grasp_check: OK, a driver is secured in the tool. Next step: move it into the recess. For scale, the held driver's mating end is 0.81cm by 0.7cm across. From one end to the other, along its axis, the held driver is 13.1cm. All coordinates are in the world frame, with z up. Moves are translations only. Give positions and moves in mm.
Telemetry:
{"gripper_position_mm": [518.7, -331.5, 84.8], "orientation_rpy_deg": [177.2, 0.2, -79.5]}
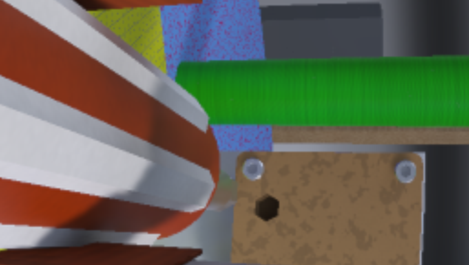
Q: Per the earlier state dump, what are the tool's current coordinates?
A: [518.7, -331.5, 84.8]
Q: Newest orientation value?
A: [177.2, 0.2, -79.5]
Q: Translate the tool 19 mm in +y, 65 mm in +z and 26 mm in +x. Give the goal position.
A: [544.7, -312.5, 149.8]
